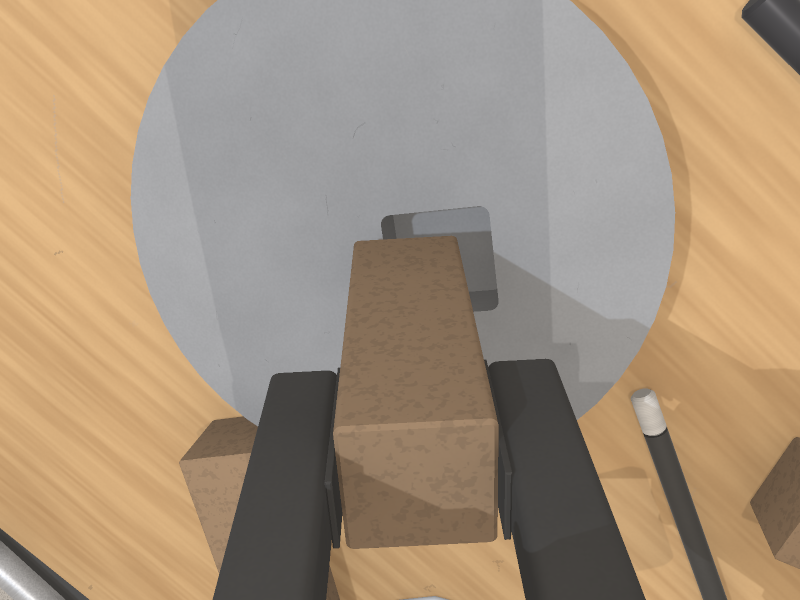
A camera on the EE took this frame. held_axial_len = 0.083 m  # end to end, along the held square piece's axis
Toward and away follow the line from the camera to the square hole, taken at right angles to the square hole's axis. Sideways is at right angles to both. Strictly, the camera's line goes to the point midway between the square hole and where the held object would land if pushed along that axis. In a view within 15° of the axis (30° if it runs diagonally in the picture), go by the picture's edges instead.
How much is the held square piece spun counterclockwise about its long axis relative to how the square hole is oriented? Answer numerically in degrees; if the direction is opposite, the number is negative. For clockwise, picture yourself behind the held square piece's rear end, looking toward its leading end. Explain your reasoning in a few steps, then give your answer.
Across its leading end, its midline runs from [360, 286] to [455, 281]
Matched to the square hole, that would run from [360, 290] to [454, 277]
So it's rolled about 6° clockwise
=> -6
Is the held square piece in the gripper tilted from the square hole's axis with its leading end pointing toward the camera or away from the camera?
Toward
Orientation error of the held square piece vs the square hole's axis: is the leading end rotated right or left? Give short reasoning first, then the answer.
Leading end at [407, 283]
50 mm back along its center line: [413, 385]
If it were straight, that would be at [369, 360]
The difference has a component of 50.2 px right
At about 4.73 px/mm, that's 50.2 / 4.73 = 10.6 mm
Its rear end leans asin(10.6 / 50) = 12° that way, so its leading end points left
=> Left
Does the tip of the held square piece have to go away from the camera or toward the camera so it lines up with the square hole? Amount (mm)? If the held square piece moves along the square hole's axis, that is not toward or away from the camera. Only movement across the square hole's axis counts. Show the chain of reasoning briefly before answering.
Leading end at [407, 283], square hole at [440, 263]
Gap along the axis ≈ 6.2 mm
Pushed straight in, it lands at [411, 276]
Its miss has a component of 24.0 px away from the camera
Scale that way ≈ 3.37 px/mm
Offset = 24.0 / 3.37 = 7.1 mm
=> Toward, 7.1 mm
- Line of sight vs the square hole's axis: 19 deg
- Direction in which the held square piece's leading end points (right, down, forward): [-0.01, -0.45, 0.89]
